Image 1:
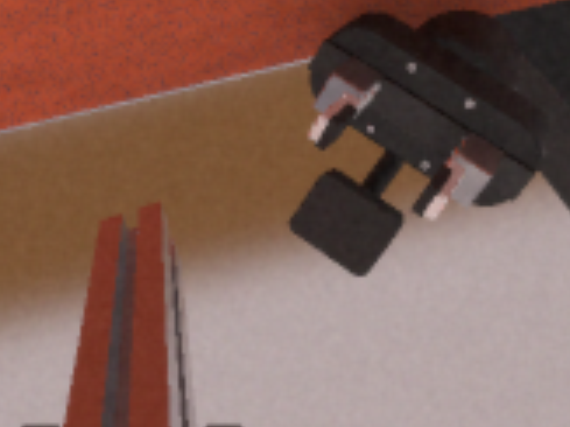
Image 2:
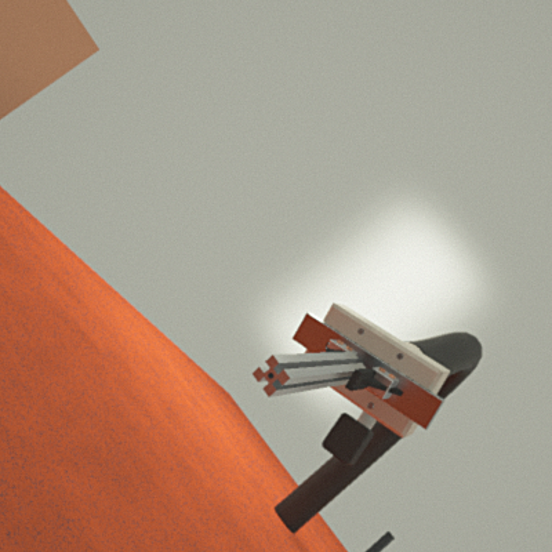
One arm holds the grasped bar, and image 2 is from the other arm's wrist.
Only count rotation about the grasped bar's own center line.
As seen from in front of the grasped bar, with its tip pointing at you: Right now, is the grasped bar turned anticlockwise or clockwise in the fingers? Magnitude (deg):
clockwise, 19°
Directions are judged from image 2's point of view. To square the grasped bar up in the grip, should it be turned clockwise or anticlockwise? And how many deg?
anticlockwise, 19°
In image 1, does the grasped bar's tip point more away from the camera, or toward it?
away
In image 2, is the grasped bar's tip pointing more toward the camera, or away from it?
toward
